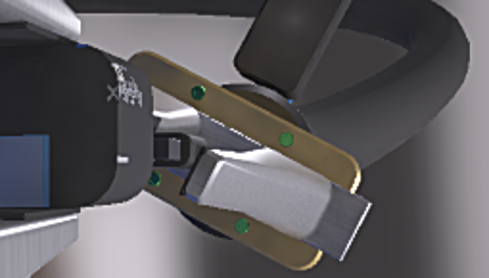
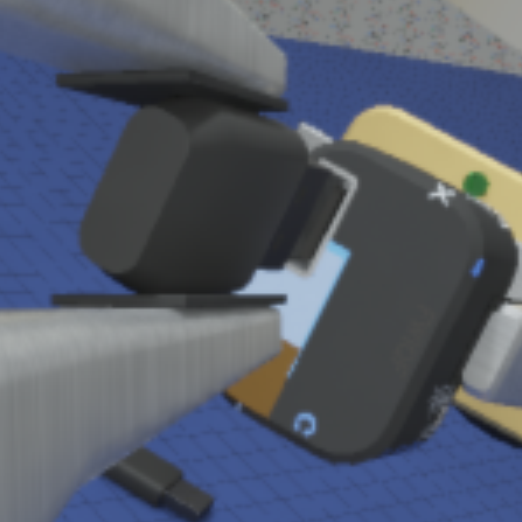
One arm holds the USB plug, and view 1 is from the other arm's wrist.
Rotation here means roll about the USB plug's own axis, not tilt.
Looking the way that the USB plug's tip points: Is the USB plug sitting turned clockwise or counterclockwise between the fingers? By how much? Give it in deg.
28° clockwise
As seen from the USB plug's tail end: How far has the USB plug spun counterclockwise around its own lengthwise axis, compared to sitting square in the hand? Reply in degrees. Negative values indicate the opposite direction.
-28
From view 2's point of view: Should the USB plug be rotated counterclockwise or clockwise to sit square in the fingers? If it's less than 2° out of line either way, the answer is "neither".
Counterclockwise
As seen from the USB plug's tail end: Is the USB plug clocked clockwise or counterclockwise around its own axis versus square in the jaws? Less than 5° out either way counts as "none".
Clockwise
